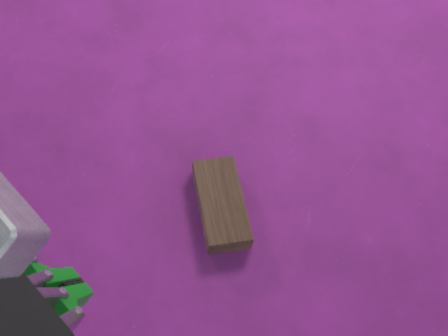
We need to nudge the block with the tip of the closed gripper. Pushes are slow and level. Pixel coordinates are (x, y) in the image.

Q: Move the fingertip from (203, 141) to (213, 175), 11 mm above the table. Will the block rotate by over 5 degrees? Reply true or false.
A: false
